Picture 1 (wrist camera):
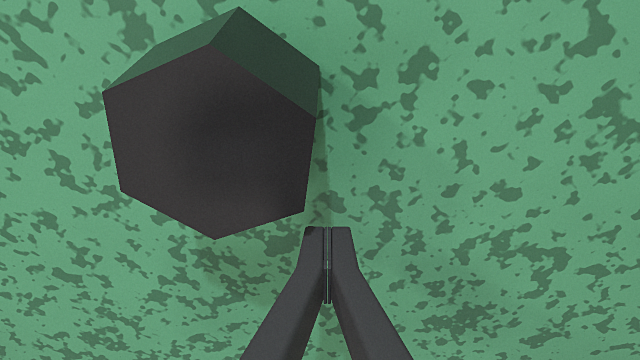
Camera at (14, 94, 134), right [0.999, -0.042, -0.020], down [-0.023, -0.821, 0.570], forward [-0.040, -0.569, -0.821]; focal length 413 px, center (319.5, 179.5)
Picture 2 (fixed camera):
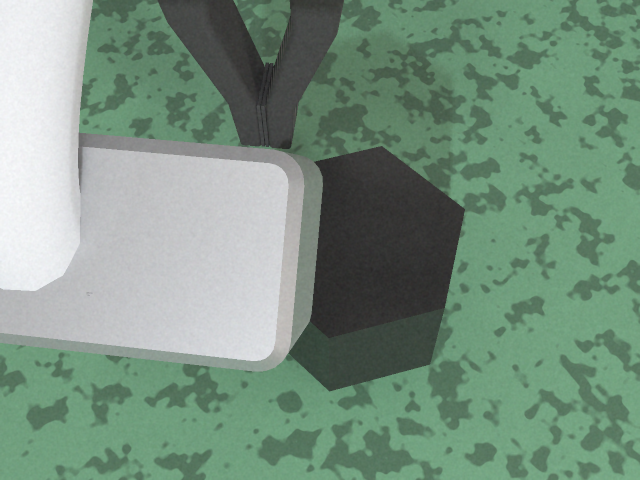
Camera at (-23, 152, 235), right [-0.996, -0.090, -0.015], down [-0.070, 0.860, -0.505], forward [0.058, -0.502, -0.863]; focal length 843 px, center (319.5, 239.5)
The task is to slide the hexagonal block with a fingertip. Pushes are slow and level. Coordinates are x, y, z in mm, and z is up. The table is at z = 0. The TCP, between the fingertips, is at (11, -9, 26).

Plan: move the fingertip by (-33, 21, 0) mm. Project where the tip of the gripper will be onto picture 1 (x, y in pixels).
(226, 199)

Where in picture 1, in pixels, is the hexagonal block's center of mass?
(226, 124)

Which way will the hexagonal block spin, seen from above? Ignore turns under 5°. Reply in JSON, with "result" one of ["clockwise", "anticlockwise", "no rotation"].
{"result": "clockwise"}
